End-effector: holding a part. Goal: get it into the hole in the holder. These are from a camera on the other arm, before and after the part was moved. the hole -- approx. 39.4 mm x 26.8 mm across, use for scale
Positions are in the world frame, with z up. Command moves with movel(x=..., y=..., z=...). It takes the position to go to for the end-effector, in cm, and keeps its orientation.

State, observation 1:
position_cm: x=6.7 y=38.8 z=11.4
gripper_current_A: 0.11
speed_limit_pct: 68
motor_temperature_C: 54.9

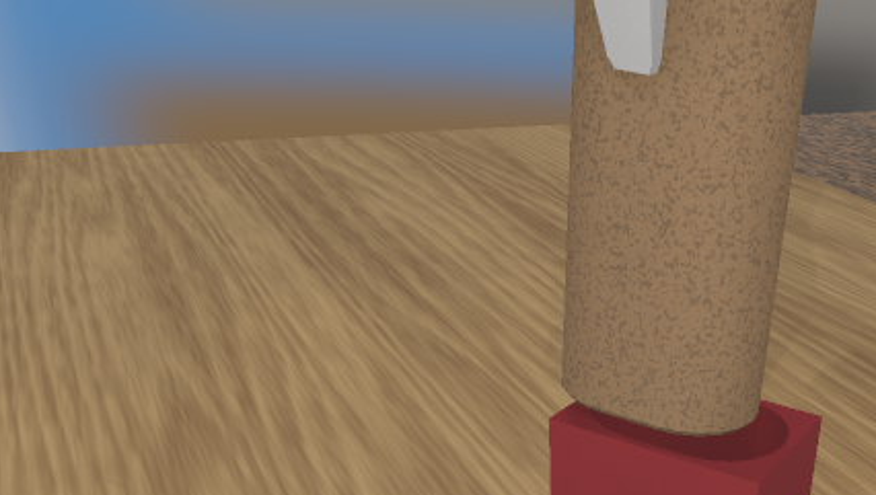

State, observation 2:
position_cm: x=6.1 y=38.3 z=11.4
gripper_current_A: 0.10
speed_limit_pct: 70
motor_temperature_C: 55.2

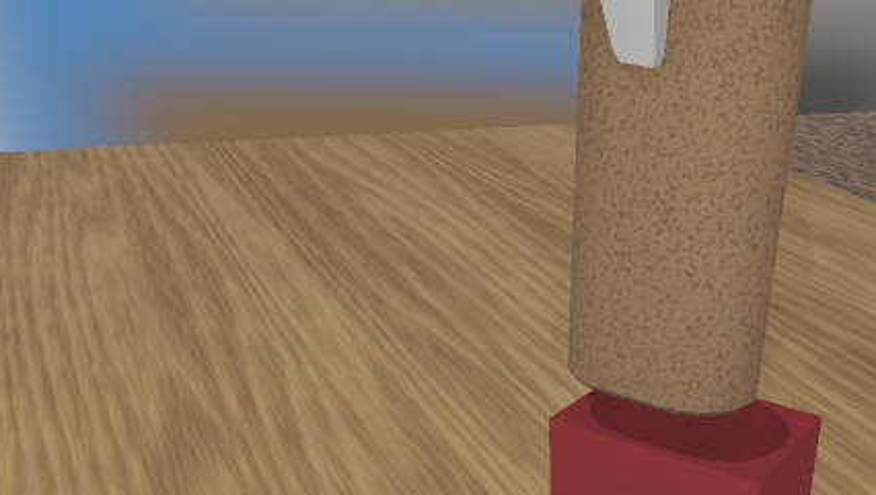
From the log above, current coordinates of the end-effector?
x=6.1 y=38.3 z=11.4
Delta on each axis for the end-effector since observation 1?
x=-0.6 y=-0.5 z=0.0
